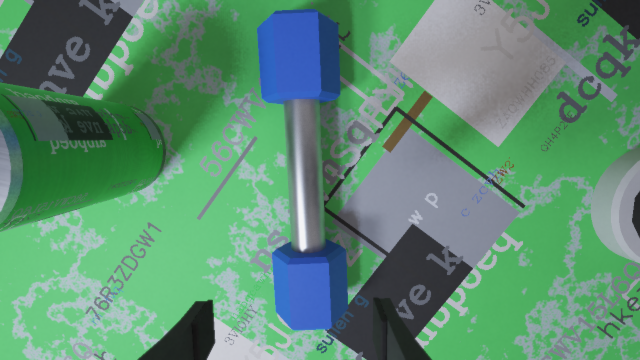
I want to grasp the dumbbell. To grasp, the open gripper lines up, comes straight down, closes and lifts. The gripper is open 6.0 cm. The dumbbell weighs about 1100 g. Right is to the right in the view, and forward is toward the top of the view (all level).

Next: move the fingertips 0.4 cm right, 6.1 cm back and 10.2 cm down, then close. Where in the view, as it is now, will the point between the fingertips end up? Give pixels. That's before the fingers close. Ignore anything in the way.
[310, 320]

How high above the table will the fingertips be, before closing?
2.4 cm

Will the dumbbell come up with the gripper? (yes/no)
no
